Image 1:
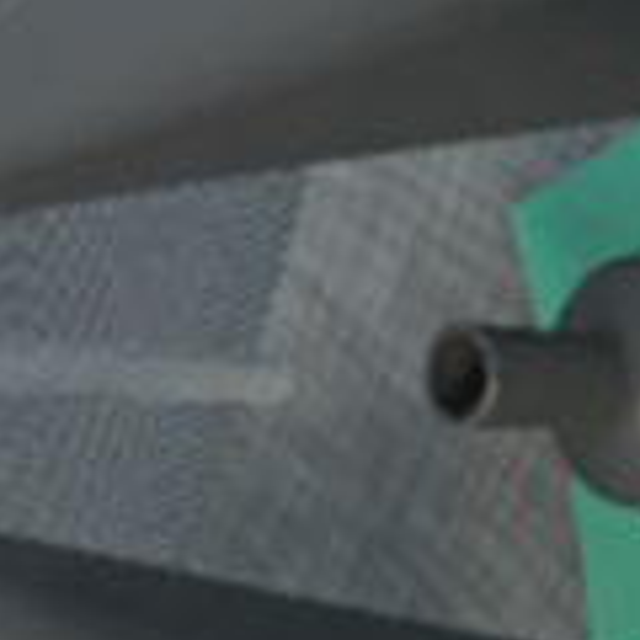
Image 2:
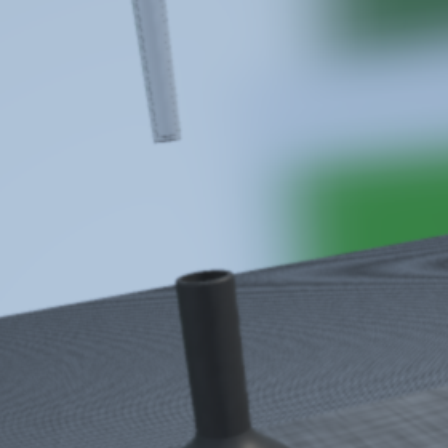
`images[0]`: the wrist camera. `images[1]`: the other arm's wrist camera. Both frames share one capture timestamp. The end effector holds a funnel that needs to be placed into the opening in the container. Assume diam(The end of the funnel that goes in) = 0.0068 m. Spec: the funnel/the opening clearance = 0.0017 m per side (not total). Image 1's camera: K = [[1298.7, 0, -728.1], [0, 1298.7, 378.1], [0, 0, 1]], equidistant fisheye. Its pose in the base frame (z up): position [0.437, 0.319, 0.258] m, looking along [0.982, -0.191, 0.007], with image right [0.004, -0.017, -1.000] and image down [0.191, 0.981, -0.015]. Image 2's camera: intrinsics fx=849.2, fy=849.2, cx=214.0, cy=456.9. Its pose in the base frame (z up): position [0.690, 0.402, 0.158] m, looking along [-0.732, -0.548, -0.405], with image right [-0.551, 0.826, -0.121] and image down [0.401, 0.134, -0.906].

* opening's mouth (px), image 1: x=457, y=375
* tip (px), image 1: x=278, y=377
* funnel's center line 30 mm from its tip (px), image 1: x=77, y=373
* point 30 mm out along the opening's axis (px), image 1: x=300, y=370
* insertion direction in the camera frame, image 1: [1.00, 0.02, -0.01]
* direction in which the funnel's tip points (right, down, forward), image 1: [1.00, 0.01, -0.01]
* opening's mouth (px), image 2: x=204, y=276
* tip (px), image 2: x=167, y=140
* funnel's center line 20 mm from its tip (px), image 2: x=152, y=26
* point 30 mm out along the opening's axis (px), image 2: x=185, y=126
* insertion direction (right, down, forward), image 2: [0.12, 0.91, 0.40]
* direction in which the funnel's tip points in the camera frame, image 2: [0.12, 0.91, 0.41]
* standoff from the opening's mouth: 28.1 mm
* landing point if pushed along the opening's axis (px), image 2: x=187, y=283
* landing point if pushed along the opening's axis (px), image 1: x=424, y=380
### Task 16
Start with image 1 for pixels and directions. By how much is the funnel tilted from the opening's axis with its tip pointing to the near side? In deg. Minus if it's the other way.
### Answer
0
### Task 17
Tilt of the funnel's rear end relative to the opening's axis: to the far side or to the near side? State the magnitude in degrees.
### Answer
0 degrees
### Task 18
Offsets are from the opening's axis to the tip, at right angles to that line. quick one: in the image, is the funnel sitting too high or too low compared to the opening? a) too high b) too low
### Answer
b
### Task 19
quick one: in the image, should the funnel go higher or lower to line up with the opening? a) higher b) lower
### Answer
a
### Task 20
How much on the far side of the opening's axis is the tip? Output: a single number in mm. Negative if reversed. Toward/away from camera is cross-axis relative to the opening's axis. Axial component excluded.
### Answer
5.7
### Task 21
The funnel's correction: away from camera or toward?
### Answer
Toward the camera.
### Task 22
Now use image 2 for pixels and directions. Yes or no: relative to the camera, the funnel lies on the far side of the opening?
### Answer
No
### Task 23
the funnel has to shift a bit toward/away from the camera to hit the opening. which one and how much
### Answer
away, 4.3 mm
